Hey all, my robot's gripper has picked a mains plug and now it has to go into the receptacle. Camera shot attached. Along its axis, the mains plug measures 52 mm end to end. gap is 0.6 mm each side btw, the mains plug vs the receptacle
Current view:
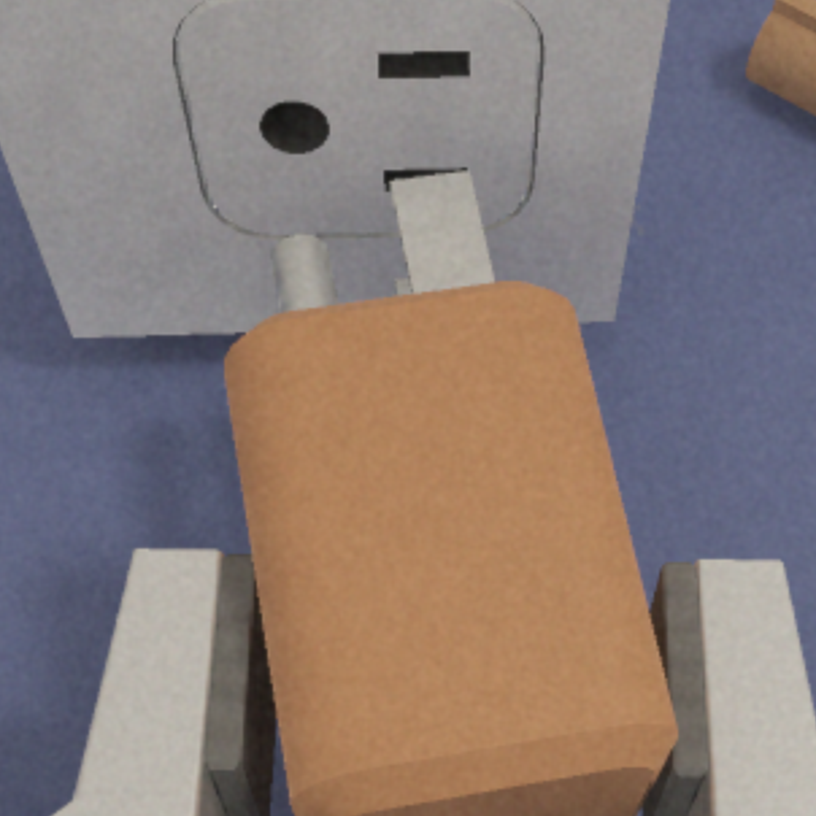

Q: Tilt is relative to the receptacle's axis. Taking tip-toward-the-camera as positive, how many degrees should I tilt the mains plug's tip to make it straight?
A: -4 degrees

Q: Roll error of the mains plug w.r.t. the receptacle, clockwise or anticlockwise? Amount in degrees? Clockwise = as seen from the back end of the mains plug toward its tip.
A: 0 deg

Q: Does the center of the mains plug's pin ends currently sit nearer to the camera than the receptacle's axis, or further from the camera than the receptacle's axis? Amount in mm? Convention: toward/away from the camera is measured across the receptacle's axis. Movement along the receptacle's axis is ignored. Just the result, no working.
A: Further, 2 mm

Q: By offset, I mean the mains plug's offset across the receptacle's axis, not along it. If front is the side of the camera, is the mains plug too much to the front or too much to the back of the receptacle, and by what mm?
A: Too much to the back, 2 mm.

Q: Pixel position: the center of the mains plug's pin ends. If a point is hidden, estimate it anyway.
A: x=368, y=238

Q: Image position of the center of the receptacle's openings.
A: x=364, y=126

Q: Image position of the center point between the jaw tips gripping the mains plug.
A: x=459, y=610

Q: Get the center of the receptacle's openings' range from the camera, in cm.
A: 13.2 cm

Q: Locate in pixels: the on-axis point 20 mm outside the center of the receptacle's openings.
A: x=372, y=320

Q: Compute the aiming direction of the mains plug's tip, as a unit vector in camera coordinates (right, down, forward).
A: [-0.19, -0.93, 0.30]

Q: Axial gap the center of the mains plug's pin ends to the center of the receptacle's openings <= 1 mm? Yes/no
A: No

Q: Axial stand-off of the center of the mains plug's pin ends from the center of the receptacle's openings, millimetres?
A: 10 mm

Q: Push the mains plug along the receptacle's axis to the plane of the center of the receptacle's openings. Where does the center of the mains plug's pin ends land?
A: x=365, y=142

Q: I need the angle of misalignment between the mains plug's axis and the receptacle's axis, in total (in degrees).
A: 8 deg
